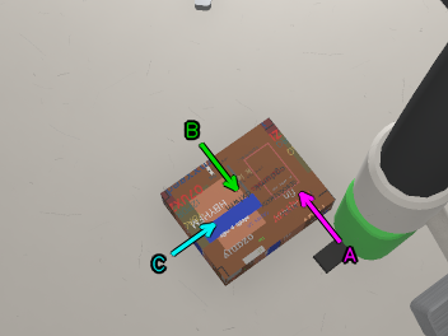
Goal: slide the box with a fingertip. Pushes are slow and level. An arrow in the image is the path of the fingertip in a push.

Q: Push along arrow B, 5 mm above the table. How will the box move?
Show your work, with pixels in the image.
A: The push goes from (201, 144) to (235, 188).
In the image, it goes mostly down.
The center of mass is at (247, 201).
The push's line passes through the center of mass.
Pushing down, through the center of mass, slides it with almost no turn.
Answer: It slides along with almost no turn.
